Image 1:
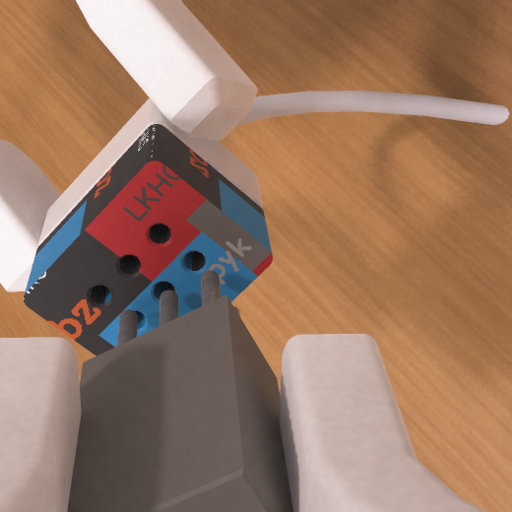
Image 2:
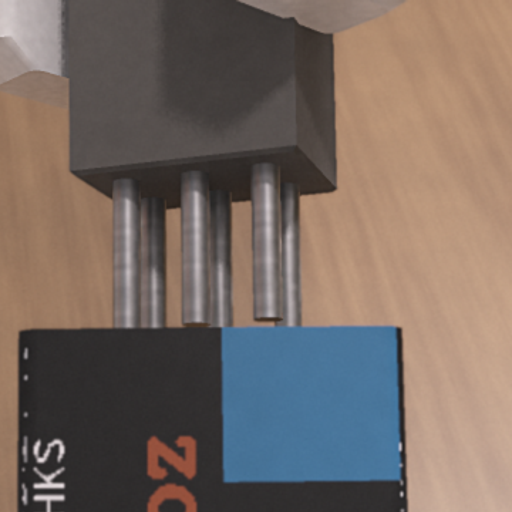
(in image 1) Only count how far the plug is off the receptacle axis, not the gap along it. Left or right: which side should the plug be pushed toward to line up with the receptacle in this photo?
left
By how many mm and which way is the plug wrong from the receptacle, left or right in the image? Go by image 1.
3.7 mm right
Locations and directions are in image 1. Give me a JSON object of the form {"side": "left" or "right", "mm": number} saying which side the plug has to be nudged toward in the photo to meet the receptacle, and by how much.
{"side": "left", "mm": 3.7}
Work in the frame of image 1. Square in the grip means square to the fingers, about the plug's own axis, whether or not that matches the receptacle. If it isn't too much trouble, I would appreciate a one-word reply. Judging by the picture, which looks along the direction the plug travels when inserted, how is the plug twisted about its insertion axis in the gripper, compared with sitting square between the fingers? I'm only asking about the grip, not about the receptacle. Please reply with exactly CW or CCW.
CCW
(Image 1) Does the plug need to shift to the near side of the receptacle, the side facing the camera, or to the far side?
near
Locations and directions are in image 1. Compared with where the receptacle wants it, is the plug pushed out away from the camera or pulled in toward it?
Pushed out
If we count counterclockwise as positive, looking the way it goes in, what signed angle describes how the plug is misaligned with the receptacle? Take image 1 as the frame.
-19.9°
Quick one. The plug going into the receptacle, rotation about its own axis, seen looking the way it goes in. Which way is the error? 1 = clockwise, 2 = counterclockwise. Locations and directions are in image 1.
1
